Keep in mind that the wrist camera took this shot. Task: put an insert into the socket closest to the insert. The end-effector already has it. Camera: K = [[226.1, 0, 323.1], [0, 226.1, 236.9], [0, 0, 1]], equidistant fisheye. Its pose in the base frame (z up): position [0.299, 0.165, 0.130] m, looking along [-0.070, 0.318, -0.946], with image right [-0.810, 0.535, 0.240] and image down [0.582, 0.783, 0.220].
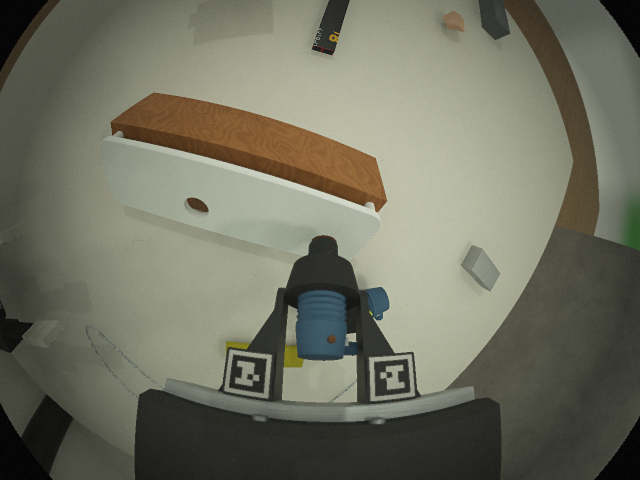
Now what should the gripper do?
Shift the insert 8.9 mm away from the camera. Then guide it straight in.
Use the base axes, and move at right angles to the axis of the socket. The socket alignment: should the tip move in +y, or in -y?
+y
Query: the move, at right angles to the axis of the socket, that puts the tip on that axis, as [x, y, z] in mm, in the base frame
[2.7, 6.6, -5.3]
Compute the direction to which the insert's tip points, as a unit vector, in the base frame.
[-0.51, -0.40, -0.76]
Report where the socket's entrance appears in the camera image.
[323, 243]
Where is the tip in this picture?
[323, 246]
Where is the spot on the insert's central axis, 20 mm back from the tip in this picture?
[322, 285]
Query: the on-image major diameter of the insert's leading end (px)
28 px
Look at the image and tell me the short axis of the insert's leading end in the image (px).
16 px
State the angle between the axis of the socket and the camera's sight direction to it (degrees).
53°
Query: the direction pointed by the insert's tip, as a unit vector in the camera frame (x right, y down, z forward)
[0.02, -0.78, 0.63]
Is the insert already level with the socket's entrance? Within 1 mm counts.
No
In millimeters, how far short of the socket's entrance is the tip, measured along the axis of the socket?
8.3 mm
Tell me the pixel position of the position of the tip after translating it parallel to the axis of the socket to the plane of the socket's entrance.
[323, 232]
